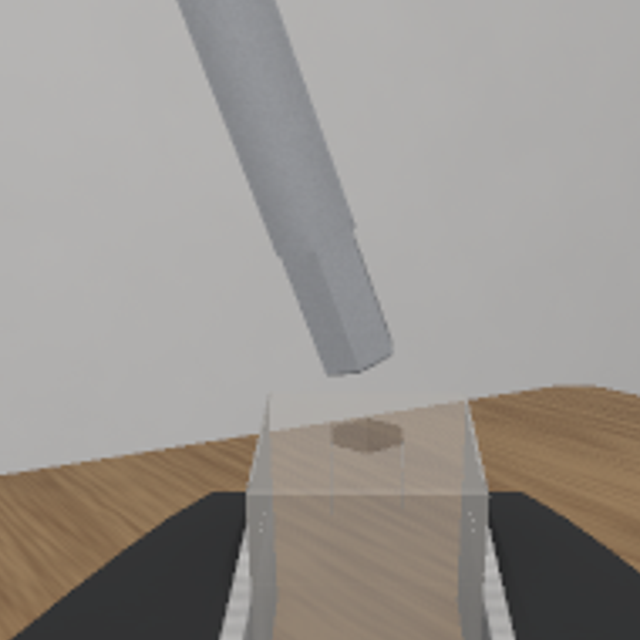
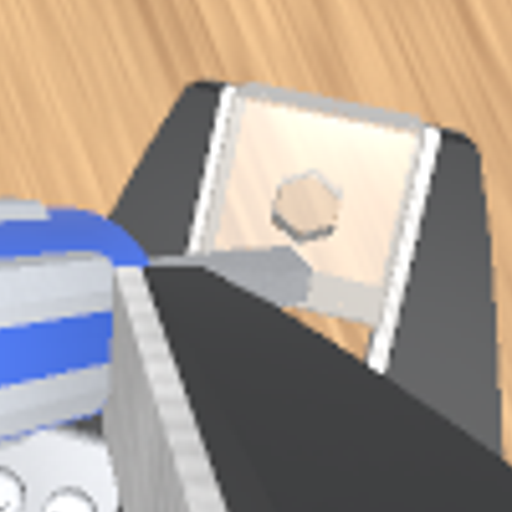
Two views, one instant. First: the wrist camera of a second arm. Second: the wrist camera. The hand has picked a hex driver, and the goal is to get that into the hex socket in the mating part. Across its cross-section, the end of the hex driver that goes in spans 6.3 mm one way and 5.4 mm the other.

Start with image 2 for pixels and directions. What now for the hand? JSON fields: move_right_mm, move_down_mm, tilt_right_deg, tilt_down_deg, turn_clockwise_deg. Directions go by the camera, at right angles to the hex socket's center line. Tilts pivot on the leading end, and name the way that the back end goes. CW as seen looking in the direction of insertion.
{"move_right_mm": 1.5, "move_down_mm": -5.2, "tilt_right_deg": 19, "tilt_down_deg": 5, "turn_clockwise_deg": 1}
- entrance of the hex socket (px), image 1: [367, 435]
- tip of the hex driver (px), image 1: [361, 360]
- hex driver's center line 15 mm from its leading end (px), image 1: [291, 175]
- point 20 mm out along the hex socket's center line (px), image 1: [367, 204]
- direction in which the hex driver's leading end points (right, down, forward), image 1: [0.33, 0.87, 0.37]
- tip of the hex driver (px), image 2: [283, 276]
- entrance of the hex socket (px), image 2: [305, 210]
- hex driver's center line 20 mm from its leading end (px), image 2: [192, 291]
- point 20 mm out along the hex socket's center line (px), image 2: [295, 240]
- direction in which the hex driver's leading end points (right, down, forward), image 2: [0.59, 0.02, 0.81]
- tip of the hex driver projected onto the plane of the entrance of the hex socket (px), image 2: [288, 261]
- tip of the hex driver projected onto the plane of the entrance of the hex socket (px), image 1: [361, 463]
